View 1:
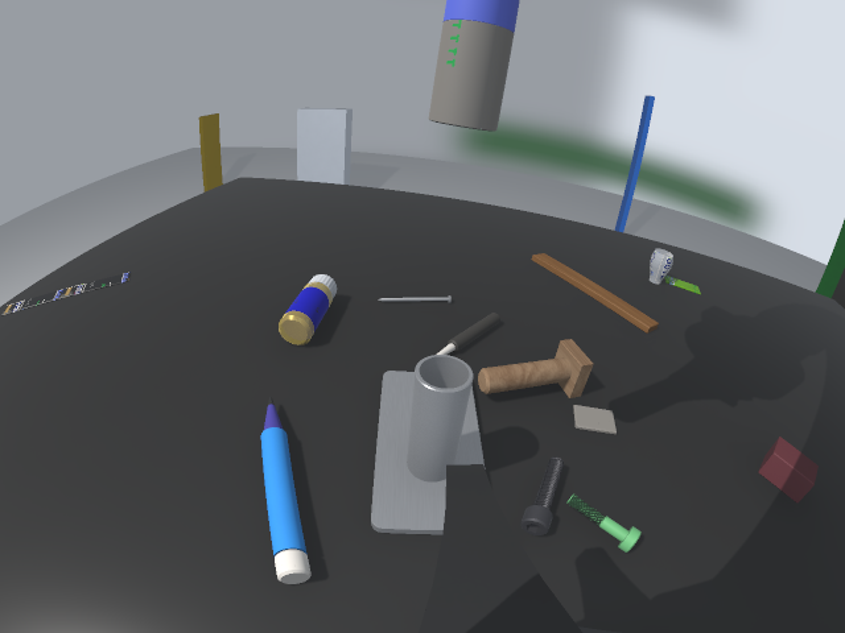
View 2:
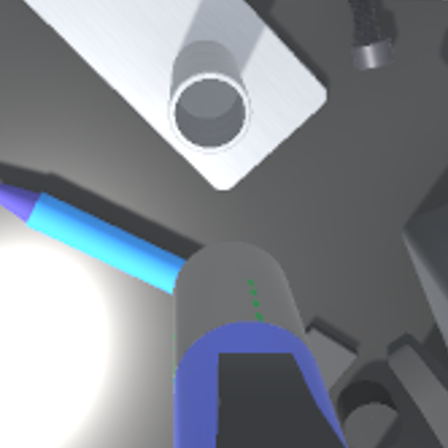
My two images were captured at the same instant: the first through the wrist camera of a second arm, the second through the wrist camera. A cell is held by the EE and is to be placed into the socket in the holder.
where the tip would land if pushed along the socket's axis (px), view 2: x=212, y=141
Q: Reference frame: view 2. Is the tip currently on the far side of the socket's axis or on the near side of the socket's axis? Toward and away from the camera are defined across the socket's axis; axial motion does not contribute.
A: far side
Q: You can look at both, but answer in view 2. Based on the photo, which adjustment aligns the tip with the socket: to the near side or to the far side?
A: near side
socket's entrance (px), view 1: x=444, y=371
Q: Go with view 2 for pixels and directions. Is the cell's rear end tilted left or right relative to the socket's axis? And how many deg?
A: 2° right
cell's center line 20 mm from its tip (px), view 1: x=474, y=53
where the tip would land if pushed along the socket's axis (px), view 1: x=431, y=381
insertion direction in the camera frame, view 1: [-0.09, 0.83, 0.55]
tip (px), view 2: x=230, y=295
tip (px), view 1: x=462, y=125
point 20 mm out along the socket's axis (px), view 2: x=212, y=133
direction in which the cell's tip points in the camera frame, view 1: [-0.14, 0.84, 0.53]
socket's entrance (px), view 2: x=210, y=113
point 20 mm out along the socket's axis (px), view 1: x=450, y=327
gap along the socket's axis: 87.7 mm
